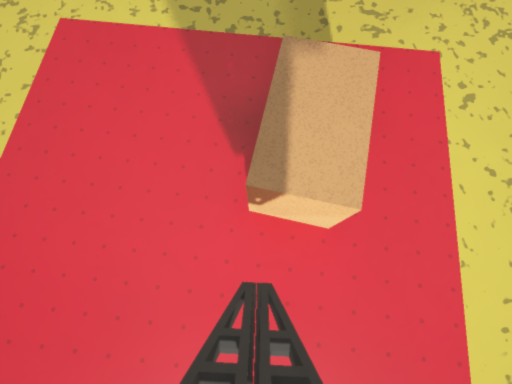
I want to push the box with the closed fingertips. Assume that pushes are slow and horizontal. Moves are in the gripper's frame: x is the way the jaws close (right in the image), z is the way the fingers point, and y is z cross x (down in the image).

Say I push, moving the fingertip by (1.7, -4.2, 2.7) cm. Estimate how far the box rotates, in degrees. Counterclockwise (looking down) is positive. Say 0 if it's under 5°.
0
